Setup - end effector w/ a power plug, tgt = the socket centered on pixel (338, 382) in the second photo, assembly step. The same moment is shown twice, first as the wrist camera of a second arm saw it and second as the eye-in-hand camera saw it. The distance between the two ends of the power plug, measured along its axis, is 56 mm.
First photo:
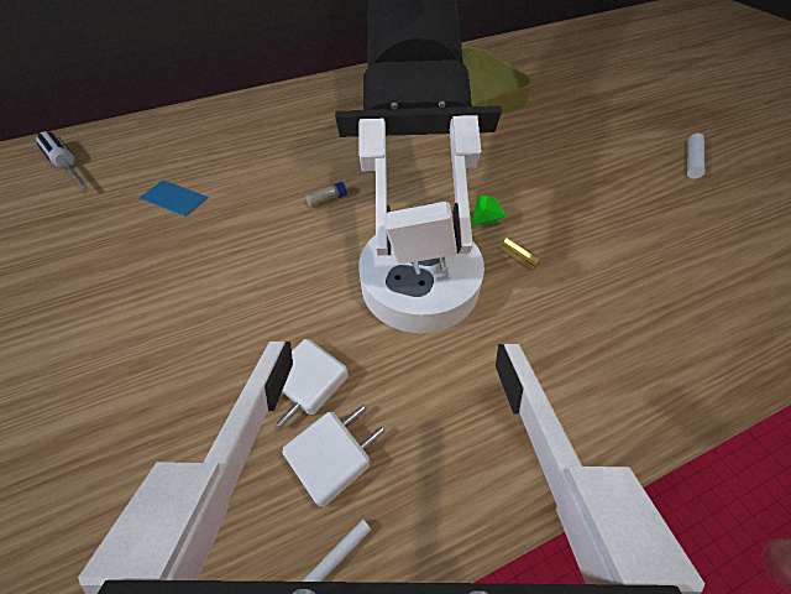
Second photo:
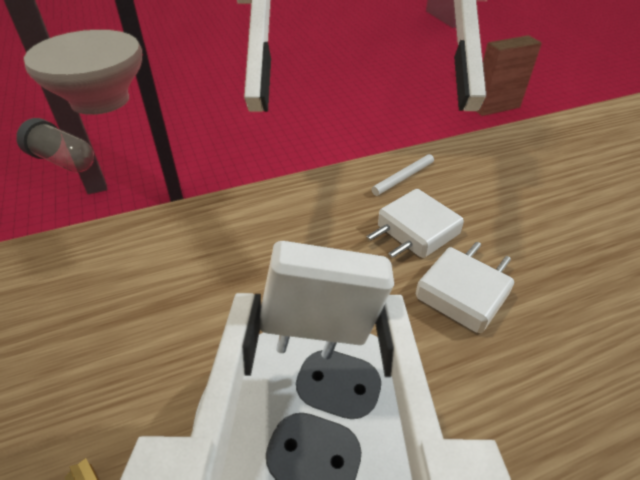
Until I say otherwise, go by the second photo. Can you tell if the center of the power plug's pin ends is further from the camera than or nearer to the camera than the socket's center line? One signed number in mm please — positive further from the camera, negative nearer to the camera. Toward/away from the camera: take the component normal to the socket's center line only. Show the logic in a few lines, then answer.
The second photo: bottom at (303, 352), socket at (338, 382)
The first photo: bottom at (430, 270), socket at (409, 280)
Let g be the gap along the axis, d the offset away from the second photo's camera, and s the offset to the right in the second photo
s ≈ -14.8 mm
In the second photo it looks 10.6 mm out along the axis: 0.48 g + 0.87 d + 0.06 s = 10.6
In the first photo it looks 7.2 mm out along the axis: 0.63 g - 0.77 d - 0.03 s = 7.2
Solving: g = 16.0 mm, d = 4.4 mm
Answer: 4.4
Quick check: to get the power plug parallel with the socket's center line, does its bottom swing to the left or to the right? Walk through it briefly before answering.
Bottom at (303, 352)
50 mm back along its center line: (331, 272)
If it were straight, that would be at (301, 271)
The difference has a component of 29.5 px to the right
At about 2.94 px/mm, that's 29.5 / 2.94 = 10.0 mm
Its top leans asin(10.0 / 50) = 12° that way, so its bottom points to the left
Answer: right
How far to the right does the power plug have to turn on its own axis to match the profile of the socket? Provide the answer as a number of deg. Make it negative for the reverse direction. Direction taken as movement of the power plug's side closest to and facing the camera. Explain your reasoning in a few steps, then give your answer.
Across its bottom, its midline runs from (276, 349) to (331, 355)
Matched to the socket, that would run from (278, 341) to (329, 363)
So it's rolled about 19° to the right
Answer: -19
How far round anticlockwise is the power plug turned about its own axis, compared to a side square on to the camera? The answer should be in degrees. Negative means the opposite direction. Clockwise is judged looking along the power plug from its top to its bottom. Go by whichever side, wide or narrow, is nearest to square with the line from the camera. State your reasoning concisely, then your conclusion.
Across its bottom, its midline runs from (276, 349) to (331, 355)
Square to the camera, that would run from (277, 343) to (330, 361)
So it's rolled about 14° anticlockwise
Answer: 14
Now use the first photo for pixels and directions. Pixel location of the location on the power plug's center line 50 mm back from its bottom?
(418, 220)
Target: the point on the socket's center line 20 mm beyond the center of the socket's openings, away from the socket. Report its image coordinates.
(409, 262)
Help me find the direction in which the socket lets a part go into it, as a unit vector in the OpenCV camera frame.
[0.02, 0.60, 0.80]
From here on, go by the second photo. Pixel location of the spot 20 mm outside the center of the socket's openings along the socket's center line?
(340, 357)
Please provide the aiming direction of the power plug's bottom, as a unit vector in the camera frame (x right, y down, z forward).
[-0.21, 0.71, 0.67]
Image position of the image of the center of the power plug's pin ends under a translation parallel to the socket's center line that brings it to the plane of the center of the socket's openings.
(304, 372)
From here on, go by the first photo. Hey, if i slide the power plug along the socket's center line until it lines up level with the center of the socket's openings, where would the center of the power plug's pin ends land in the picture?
(429, 284)
